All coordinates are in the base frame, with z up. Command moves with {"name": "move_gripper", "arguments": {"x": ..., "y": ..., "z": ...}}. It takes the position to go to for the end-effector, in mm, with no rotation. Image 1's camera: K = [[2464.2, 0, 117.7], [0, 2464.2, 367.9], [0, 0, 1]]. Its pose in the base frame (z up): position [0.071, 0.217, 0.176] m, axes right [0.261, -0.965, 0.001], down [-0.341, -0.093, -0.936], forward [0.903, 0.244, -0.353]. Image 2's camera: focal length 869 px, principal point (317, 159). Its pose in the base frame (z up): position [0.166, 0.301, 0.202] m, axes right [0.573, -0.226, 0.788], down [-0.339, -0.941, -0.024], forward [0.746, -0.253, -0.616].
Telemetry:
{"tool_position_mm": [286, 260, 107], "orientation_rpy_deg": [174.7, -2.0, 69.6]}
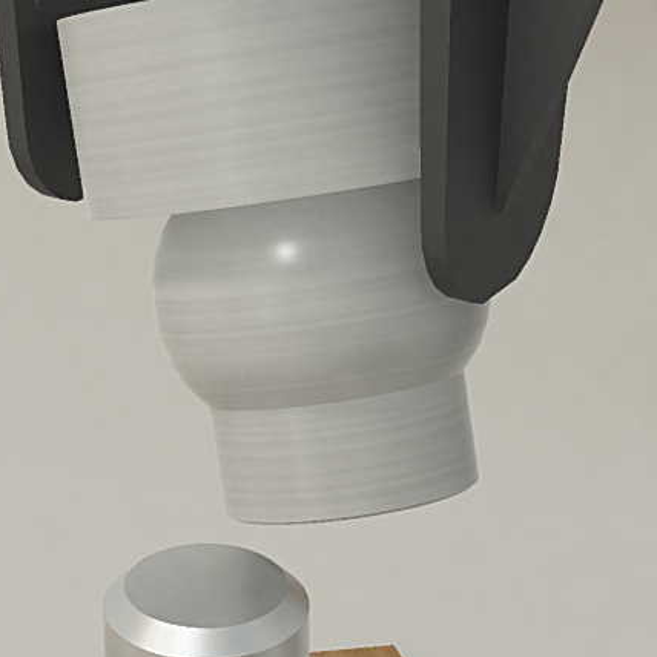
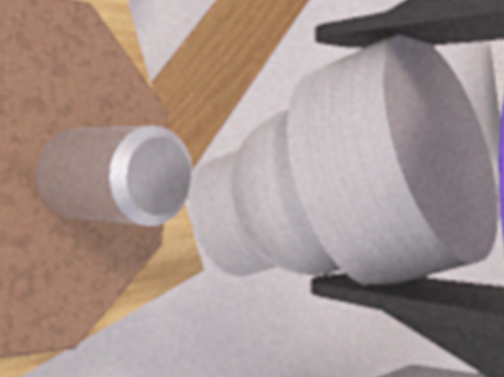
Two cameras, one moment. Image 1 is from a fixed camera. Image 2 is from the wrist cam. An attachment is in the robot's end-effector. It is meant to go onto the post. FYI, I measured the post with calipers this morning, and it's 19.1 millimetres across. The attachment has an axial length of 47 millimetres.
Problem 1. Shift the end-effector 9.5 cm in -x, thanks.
{"name": "move_gripper", "arguments": {"x": 191, "y": 260, "z": 107}}
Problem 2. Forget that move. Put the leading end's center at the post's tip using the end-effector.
{"name": "move_gripper", "arguments": {"x": 278, "y": 272, "z": 100}}
